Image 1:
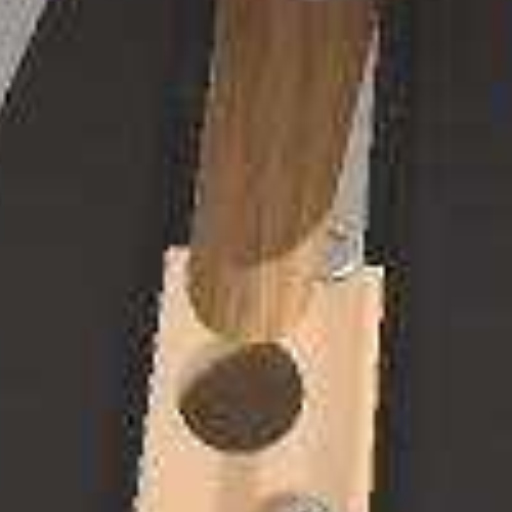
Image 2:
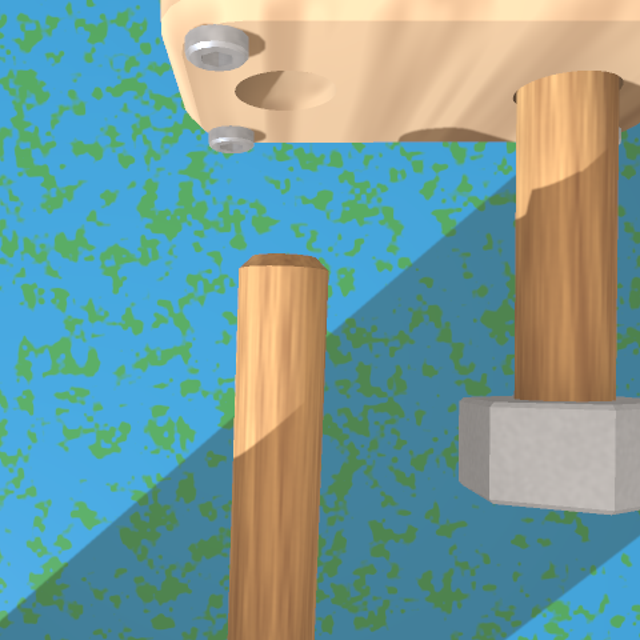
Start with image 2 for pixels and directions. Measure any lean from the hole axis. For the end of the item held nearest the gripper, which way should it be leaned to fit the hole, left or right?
right
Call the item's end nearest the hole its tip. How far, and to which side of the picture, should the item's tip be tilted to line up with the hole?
2° to the left
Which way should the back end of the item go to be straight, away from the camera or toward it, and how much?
Toward the camera, 2 degrees.
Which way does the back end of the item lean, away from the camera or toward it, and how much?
Away from the camera, 2 degrees.
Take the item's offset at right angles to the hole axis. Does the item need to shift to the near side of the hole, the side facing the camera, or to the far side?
near
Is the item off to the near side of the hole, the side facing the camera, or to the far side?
far
